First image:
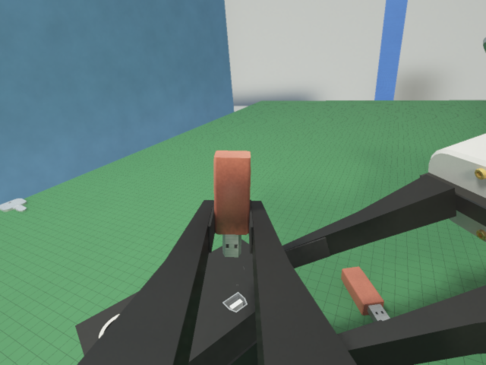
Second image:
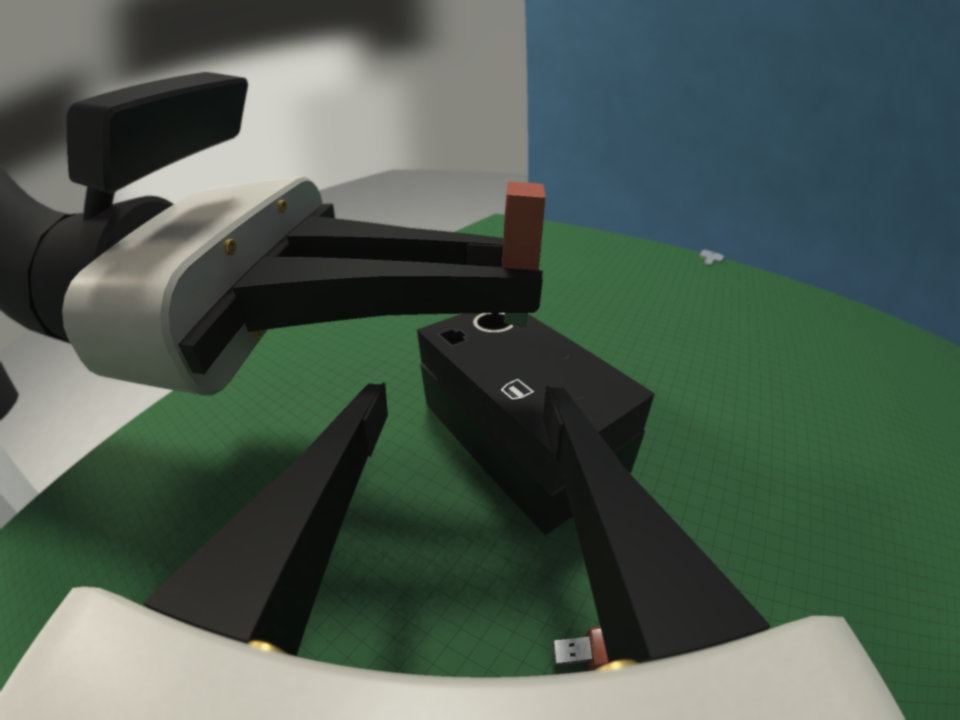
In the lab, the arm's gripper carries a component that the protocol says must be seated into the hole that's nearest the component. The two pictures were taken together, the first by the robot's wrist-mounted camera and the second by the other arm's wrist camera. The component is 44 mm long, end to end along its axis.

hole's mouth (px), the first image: [236, 302]
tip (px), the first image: [231, 252]
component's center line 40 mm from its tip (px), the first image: [232, 164]
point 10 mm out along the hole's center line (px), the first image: [234, 287]
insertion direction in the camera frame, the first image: [0.07, 0.91, 0.41]
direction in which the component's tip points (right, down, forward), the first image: [-0.02, 0.94, 0.35]
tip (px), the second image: [515, 319]
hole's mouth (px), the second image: [516, 389]
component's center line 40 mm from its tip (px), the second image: [524, 203]
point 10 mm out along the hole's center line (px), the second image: [516, 368]
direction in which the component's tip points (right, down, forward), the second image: [-0.02, 0.76, 0.65]
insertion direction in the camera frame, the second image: [0.04, 0.82, 0.57]
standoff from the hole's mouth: 0.0307 m
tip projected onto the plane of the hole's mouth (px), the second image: [514, 391]
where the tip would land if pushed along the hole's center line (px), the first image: [237, 303]
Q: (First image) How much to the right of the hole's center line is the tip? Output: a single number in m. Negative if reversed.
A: 0.0007
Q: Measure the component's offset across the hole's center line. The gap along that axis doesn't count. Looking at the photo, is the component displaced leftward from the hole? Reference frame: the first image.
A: No
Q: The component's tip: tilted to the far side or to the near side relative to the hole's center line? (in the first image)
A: near side
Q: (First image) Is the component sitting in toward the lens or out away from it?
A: in
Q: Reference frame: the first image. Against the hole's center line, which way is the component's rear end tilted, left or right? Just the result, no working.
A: right
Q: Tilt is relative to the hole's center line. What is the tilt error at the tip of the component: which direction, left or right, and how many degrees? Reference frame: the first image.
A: Left, 6°
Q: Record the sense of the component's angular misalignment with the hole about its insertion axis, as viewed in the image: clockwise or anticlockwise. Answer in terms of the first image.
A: clockwise
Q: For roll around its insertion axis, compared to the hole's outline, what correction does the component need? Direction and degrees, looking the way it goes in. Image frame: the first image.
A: Counterclockwise 39°
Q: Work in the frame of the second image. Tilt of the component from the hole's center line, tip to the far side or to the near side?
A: far side
